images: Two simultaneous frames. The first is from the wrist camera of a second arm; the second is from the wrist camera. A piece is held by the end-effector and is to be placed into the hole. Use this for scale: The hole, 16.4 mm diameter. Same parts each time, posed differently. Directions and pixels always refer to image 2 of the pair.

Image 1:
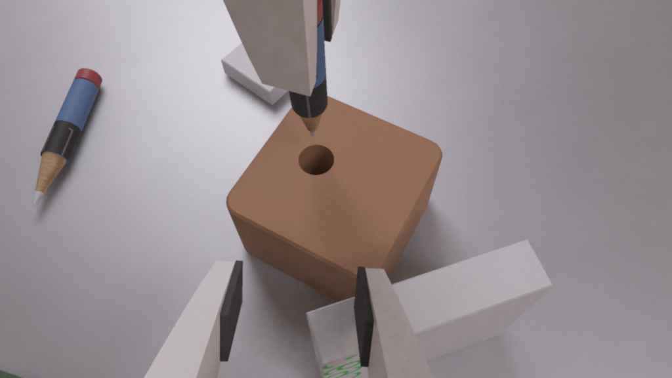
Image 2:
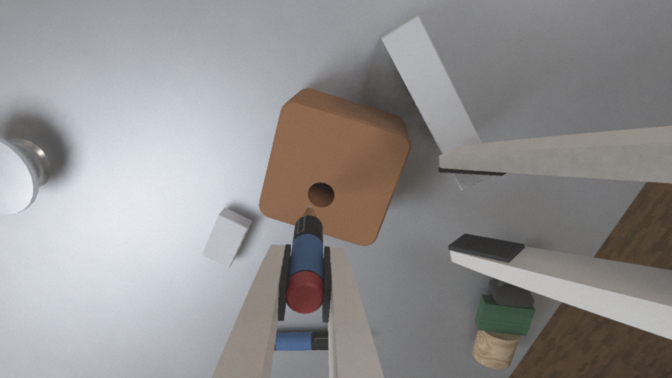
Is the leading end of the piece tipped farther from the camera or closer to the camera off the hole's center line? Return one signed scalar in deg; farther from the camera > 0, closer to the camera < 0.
4
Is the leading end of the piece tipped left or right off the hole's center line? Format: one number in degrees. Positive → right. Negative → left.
-7
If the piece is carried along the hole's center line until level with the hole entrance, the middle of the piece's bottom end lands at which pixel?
[313, 197]
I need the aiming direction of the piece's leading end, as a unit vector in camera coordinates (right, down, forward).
[-0.04, -0.35, 0.93]

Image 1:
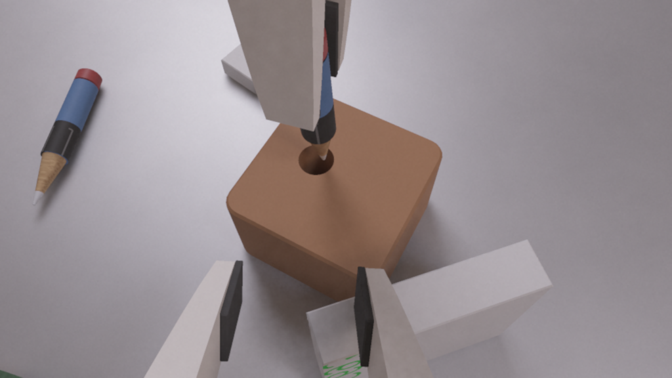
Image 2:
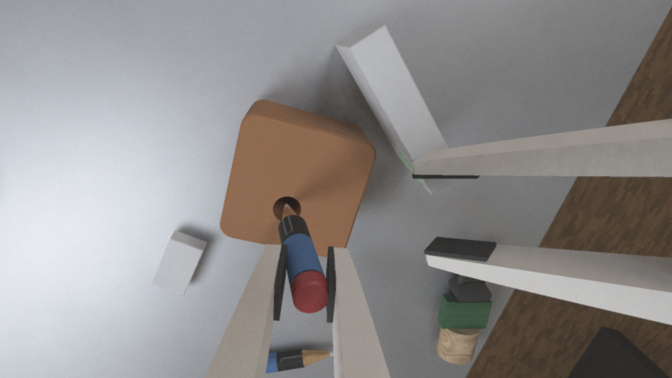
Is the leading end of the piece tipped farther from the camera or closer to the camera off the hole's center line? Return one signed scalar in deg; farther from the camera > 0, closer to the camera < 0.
0
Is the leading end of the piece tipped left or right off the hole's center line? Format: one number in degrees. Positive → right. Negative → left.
-8
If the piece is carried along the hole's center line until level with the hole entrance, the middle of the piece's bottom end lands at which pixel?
[286, 204]
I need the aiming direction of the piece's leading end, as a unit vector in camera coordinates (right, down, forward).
[-0.22, -0.36, 0.91]

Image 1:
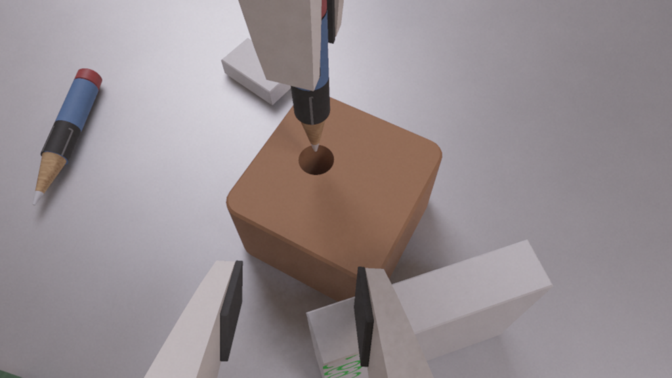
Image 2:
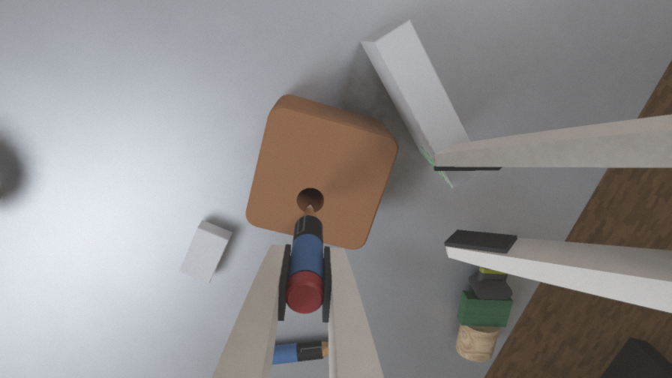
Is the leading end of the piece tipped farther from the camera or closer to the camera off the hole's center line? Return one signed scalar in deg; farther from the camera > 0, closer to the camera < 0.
0
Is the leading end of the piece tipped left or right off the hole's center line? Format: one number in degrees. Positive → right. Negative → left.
0
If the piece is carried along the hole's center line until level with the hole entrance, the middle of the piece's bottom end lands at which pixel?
[310, 200]
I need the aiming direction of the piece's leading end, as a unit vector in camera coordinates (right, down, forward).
[-0.04, -0.35, 0.93]
